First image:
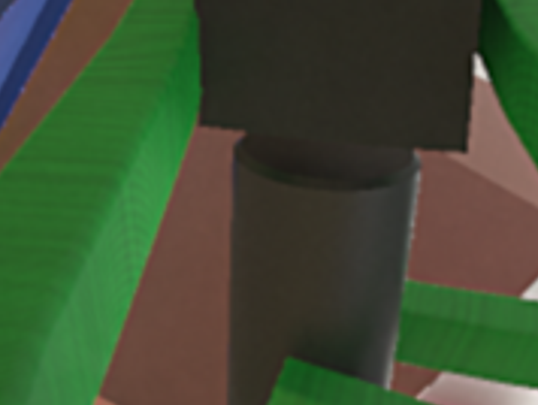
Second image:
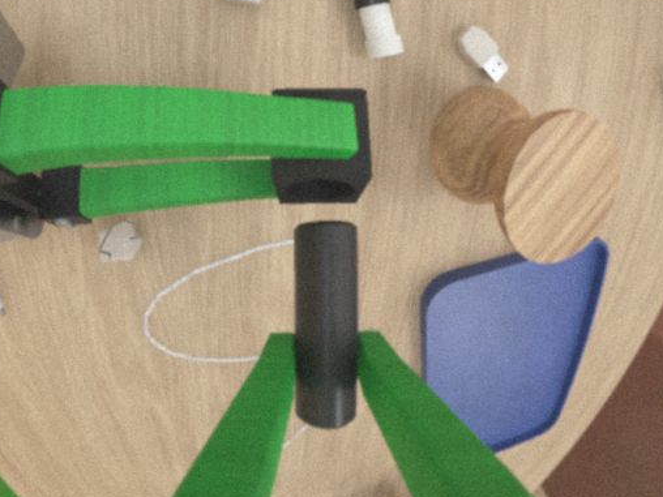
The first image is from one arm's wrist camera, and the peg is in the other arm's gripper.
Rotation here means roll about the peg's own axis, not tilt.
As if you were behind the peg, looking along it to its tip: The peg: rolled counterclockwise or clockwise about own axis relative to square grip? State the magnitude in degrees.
Clockwise, 5 degrees
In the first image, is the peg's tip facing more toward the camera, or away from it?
Toward
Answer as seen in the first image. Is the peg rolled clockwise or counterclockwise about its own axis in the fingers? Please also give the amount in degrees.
Counterclockwise, 5 degrees
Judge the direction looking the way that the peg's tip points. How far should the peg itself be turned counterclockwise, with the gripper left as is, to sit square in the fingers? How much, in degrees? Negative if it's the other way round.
5
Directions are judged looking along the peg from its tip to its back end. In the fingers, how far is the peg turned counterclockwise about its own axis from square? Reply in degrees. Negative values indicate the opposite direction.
5
